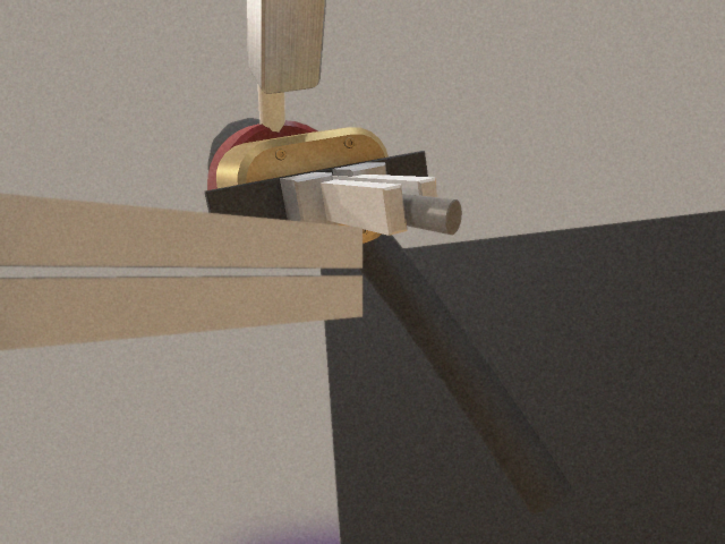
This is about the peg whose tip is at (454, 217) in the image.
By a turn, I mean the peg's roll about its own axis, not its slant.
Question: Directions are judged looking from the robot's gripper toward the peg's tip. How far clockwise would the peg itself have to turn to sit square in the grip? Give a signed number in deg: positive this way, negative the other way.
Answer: 16
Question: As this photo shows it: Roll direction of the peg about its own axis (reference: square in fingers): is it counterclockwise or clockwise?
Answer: Clockwise
